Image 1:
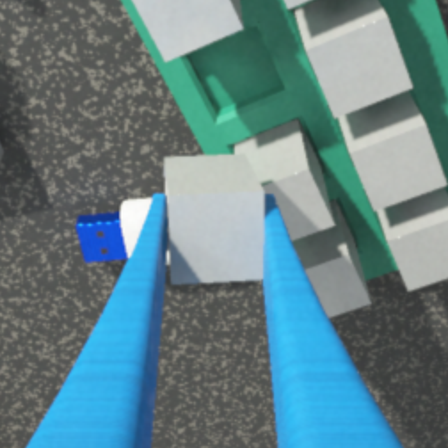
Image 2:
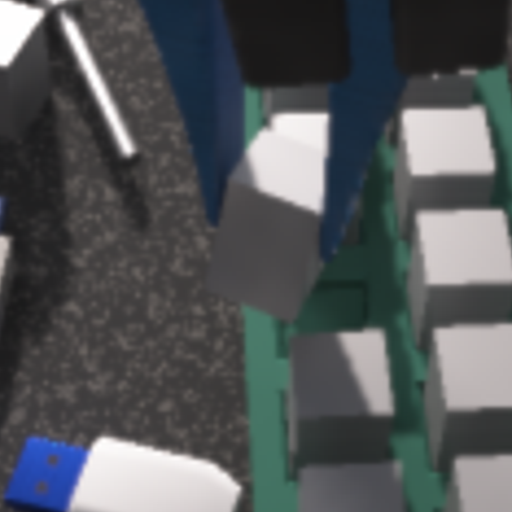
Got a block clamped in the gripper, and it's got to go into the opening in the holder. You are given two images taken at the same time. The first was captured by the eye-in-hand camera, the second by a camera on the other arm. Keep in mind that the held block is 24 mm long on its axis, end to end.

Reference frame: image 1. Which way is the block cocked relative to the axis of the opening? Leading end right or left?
left

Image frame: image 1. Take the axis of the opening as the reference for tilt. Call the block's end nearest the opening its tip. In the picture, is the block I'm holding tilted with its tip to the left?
Yes

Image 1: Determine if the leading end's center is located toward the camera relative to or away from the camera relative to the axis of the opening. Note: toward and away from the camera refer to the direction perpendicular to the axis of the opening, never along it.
away

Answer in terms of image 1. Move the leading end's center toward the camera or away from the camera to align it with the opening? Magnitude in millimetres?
toward, 13.4 mm

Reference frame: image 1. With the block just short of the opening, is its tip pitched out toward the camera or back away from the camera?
Back away from the camera

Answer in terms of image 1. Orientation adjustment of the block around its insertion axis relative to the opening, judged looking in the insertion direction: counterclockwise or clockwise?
counterclockwise

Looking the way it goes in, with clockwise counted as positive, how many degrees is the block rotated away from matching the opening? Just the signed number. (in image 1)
+24
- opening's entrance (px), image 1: [236, 75]
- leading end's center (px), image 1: [205, 194]
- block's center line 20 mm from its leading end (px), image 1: [215, 230]
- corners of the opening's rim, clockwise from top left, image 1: [185, 58], [256, 27], [286, 91], [217, 119]
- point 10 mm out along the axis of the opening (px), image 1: [238, 95]
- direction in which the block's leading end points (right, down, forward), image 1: [-0.09, -0.26, 0.96]
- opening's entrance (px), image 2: [324, 314]
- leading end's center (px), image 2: [264, 278]
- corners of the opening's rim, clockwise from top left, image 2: [276, 279], [364, 275], [373, 350], [282, 354]
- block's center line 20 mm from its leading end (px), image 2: [287, 186]
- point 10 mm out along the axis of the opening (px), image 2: [326, 283]
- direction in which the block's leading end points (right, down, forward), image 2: [-0.22, 0.81, 0.54]
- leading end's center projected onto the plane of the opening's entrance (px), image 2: [262, 361]
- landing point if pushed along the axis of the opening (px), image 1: [205, 129]
